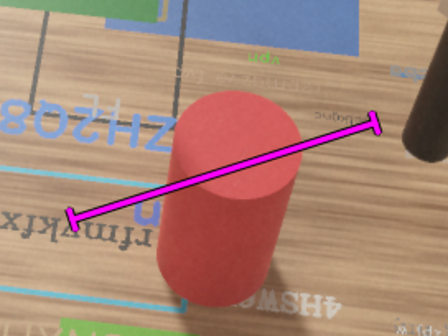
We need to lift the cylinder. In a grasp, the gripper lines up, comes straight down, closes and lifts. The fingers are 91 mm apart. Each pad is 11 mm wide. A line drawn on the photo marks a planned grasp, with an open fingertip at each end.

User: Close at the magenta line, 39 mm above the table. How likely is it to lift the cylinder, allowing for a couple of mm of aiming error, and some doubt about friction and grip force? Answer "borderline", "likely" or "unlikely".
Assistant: likely
